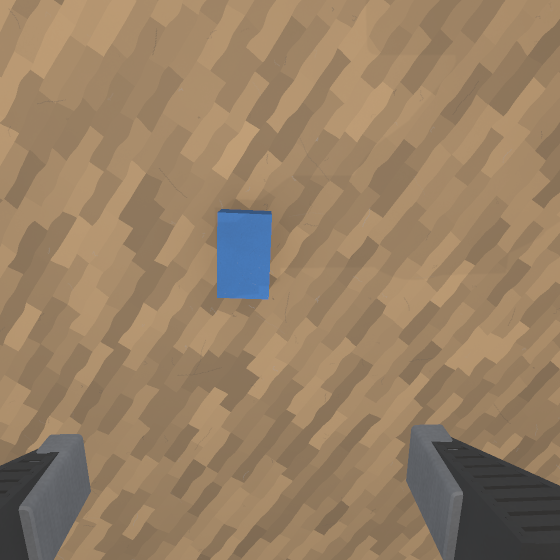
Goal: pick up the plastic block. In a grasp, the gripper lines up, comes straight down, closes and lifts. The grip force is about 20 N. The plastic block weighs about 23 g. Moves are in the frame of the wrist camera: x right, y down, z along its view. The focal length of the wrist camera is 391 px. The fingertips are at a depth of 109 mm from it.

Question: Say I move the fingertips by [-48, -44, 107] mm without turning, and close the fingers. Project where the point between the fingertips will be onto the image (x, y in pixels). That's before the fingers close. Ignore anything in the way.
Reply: [178, 289]

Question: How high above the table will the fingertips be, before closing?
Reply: 9 mm

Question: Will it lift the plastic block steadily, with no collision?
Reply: No.
